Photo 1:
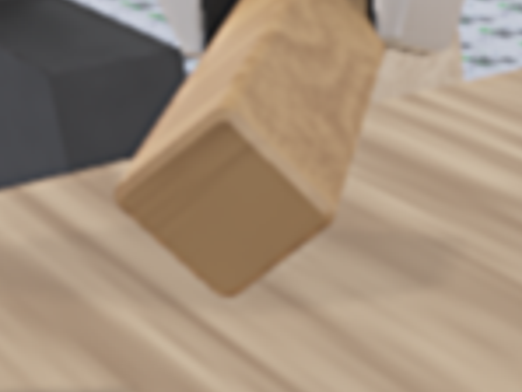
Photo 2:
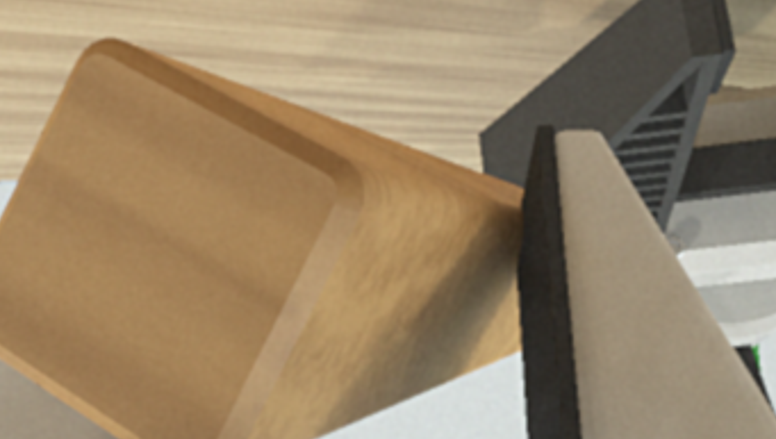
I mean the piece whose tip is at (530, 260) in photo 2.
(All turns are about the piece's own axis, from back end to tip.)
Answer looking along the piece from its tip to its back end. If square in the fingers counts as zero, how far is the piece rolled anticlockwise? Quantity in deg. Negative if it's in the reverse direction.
28
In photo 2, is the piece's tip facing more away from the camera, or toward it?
away
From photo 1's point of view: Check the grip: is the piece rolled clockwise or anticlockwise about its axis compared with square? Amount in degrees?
28° anticlockwise
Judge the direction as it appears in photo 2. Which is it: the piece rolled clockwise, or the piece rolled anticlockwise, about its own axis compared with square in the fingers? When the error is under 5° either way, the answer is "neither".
clockwise
